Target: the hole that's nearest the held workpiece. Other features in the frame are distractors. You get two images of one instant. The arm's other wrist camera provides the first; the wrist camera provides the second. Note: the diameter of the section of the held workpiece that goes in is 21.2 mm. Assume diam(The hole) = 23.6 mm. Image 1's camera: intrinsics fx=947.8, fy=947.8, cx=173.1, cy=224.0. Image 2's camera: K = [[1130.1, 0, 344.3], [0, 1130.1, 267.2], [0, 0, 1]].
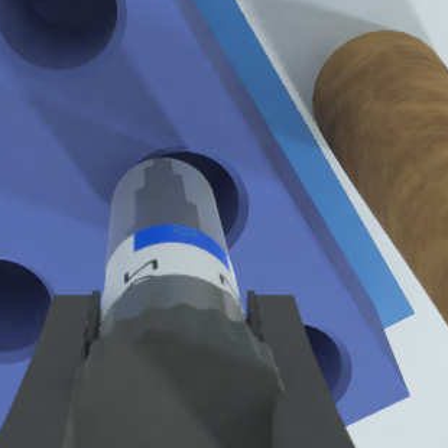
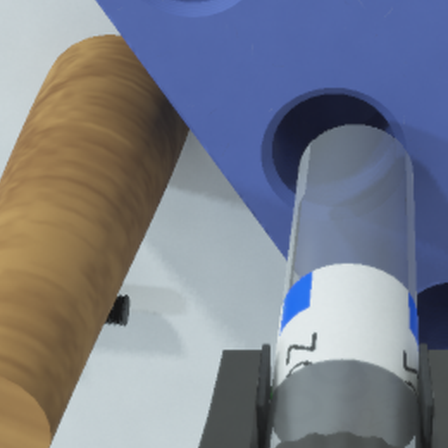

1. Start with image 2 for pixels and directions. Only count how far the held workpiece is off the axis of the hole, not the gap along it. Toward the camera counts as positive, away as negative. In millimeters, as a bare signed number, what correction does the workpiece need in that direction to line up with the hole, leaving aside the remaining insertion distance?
1.6

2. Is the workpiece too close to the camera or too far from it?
Too far

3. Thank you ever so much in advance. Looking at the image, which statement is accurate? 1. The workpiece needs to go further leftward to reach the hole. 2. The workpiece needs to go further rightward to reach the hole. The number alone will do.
1

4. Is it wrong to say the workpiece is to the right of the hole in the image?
No

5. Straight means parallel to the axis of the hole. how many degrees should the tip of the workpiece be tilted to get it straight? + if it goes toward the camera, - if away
-5.9°

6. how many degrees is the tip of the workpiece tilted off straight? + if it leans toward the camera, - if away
+5.9°

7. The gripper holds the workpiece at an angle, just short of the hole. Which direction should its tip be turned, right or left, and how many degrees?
Left, 1.9 degrees

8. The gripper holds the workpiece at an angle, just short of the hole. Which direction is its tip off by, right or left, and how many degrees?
Right, 1.9 degrees

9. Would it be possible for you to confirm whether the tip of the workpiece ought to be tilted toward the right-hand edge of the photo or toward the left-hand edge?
It ought to be tilted toward the left-hand edge.
